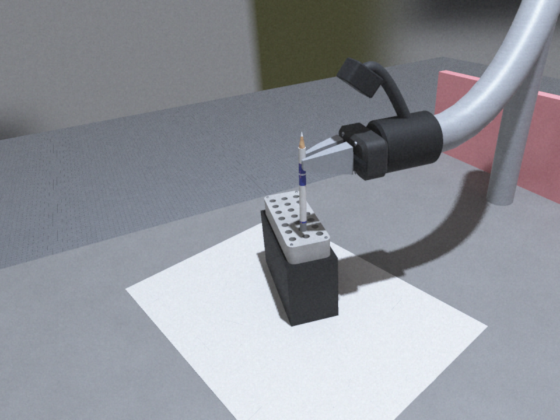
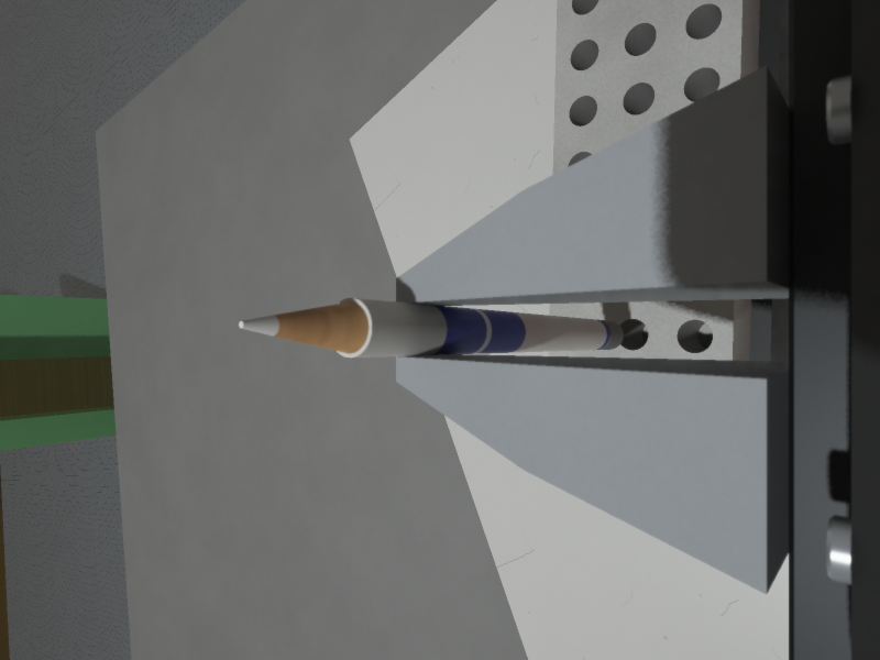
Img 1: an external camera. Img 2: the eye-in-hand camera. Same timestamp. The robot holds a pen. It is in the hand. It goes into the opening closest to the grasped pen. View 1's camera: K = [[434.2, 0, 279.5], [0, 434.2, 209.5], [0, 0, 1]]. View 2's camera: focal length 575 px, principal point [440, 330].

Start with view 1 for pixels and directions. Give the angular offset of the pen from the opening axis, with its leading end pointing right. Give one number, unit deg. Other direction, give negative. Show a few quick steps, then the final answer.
Leading end at [303, 230]
50 mm back along its center line: [302, 193]
If it were straight, that would be at [301, 194]
The difference has a component of 1.5 px right
At about 0.87 px/mm, that's 1.5 / 0.87 = 1.7 mm
Its back end leans asin(1.7 / 50) = 2° that way, so its leading end points left
Answer: -2
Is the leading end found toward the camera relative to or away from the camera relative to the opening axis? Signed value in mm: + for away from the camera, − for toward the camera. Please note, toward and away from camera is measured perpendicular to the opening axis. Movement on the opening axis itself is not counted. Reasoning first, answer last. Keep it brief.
View 1: leading end at [303, 230], opening at [306, 236]
View 2: leading end at [610, 335], opening at [632, 334]
Let g be the gap along the axis, d the offset away from view 1's camera, and s the offset to the right in view 1
s ≈ -3.0 mm
In view 1 it looks 7.1 mm out along the axis: 0.84 g + 0.55 d = 7.1
In view 2 it looks 0.1 mm across the axis (down is positive): -0.95 d + 0.31 s = 0.1
Solving: g = 9.2 mm, d = -1.1 mm
Answer: -1.1
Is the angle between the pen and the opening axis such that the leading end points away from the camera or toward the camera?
Toward
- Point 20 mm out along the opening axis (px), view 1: [305, 222]
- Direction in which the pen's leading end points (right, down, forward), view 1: [0.04, 0.88, 0.47]
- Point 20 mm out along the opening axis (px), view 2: [606, 334]
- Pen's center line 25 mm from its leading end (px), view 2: [576, 334]
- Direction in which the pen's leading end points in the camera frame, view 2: [0.58, 0.02, 0.81]
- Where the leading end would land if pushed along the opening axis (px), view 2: [621, 335]
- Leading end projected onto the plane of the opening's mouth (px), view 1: [303, 236]
